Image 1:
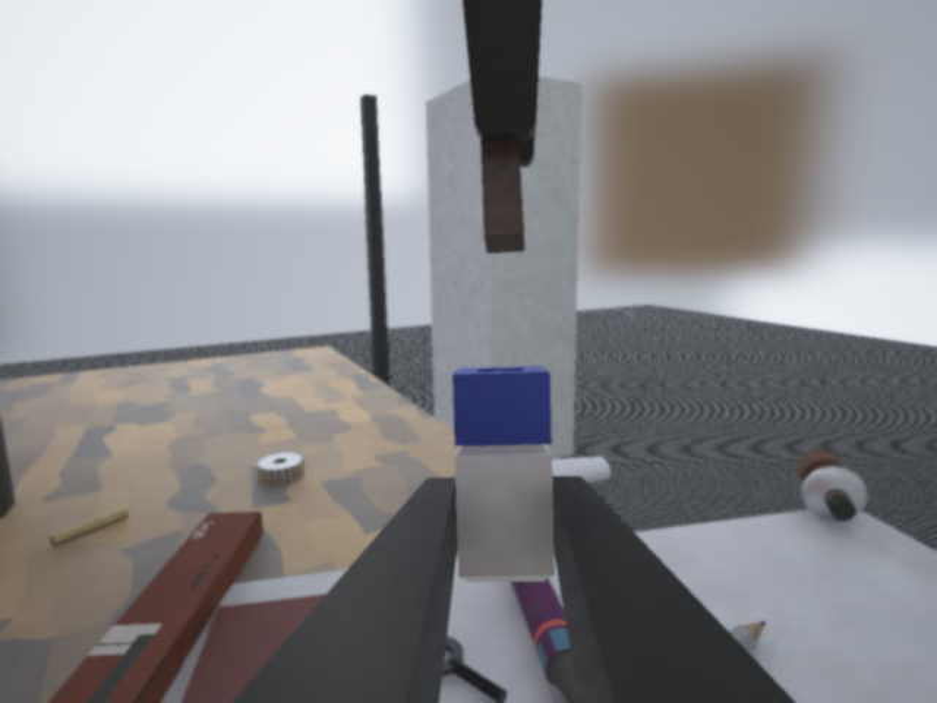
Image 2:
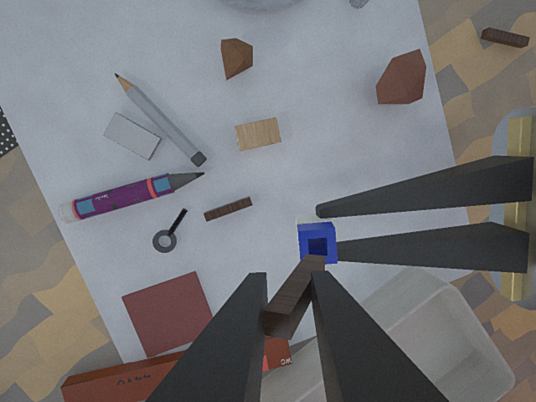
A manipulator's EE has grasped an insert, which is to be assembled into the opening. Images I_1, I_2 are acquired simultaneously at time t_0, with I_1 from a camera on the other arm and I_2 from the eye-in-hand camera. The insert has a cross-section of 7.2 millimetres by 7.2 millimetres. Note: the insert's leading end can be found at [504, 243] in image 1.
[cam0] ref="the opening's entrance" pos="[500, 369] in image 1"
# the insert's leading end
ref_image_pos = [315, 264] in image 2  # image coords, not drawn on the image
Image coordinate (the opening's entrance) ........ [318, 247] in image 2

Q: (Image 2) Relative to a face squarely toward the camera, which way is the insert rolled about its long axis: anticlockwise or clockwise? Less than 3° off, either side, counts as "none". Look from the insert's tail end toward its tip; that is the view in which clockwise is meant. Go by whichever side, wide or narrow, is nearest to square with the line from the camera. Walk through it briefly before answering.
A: Across its tip, its midline runs from [305, 263] to [325, 265]
Square to the camera, that would run from [306, 258] to [323, 269]
So it's rolled about 30° anticlockwise
Answer: anticlockwise

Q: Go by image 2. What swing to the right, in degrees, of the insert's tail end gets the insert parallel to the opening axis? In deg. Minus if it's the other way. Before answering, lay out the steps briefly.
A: Tip at [315, 264]
30 mm back along its center line: [289, 304]
If it were straight, that would be at [325, 304]
The difference has a component of 35.0 px to the left
At about 3.56 px/mm, that's 35.0 / 3.56 = 9.8 mm
Its tail end leans asin(9.8 / 30) = 19° that way, so its tip points to the right
Answer: 19

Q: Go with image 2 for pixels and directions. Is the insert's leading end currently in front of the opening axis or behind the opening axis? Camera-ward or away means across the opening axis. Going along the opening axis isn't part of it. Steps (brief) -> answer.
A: Image 2: tip at [315, 264], opening at [318, 247]
Image 1: tip at [504, 243], opening at [500, 369]
Let g be the gap along the axis, d the offset away from image 2's camera, and s the offset to the right in image 2
s ≈ -2.9 mm
In image 2 it looks 5.5 mm out along the axis: 0.33 g + 0.94 d + 0.03 s = 5.5
In image 1 it looks 23.2 mm out along the axis: 1.0 g - 0.01 d - 0.07 s = 23.2
Solving: g = 23.0 mm, d = -2.1 mm
Answer: in front

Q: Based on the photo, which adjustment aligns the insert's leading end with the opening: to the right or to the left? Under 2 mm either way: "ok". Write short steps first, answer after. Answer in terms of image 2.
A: Tip at [315, 264], opening at [318, 247]
Gap along the axis ≈ 23.0 mm
Pushed straight in, it lands at [310, 244]
Its miss has a component of 6.6 px to the left
Scale that way ≈ 2.3 px/mm
Offset = 6.6 / 2.3 = 2.9 mm
Answer: right

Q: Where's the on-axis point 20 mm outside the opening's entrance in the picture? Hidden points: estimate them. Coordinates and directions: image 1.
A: [497, 258]

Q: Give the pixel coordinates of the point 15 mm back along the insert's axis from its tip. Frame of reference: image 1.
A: [501, 173]

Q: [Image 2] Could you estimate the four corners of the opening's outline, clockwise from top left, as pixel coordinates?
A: [307, 239], [326, 237], [328, 255], [309, 257]

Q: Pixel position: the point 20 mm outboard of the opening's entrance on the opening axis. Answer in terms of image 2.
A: [323, 264]

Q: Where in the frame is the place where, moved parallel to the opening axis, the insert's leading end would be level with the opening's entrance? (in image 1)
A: [508, 368]
